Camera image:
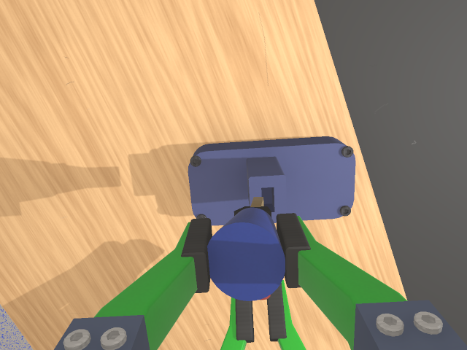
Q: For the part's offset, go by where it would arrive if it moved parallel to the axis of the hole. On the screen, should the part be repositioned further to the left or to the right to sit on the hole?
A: It should be repositioned further to the right.

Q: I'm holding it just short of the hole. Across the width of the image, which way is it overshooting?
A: To the left.

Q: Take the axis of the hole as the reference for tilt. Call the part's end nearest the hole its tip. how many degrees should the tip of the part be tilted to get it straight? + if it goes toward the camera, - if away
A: +3°

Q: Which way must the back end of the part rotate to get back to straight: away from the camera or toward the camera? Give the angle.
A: Away from the camera, 3°

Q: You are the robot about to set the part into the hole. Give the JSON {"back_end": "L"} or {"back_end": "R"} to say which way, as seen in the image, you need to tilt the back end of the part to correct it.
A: {"back_end": "R"}

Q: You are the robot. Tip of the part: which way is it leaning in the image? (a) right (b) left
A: a
